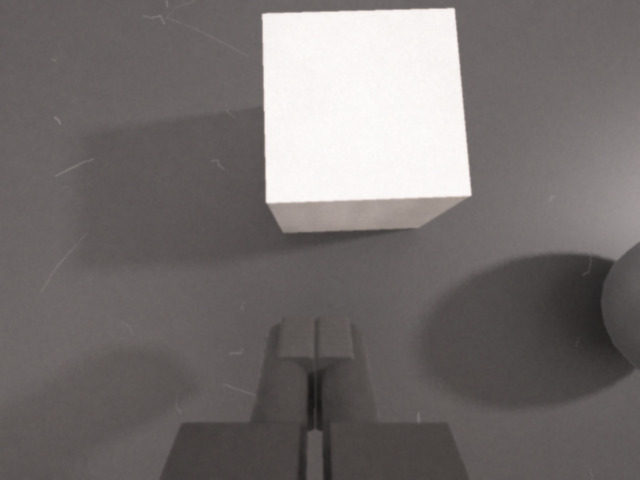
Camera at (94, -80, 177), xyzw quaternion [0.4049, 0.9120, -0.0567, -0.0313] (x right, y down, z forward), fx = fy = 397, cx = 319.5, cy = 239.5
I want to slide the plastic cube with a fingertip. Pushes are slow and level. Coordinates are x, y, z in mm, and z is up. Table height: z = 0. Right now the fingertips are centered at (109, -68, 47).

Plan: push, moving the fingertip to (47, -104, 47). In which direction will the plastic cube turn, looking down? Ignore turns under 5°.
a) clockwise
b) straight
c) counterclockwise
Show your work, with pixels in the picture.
The push goes from (315, 351) to (357, 142).
In the picture, it goes mostly up.
The center of mass is at (354, 139). Projected to the push's height, it's at (358, 121).
The push's line passes through the center of mass.
Pushing up, through the center of mass, slides it with almost no turn.
Answer: b

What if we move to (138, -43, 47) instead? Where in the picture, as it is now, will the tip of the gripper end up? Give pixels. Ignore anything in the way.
(311, 479)

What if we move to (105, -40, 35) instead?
(383, 394)

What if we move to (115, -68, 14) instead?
(304, 352)

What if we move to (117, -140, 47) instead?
(136, 219)

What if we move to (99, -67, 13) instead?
(331, 321)

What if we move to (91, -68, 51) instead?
(353, 310)
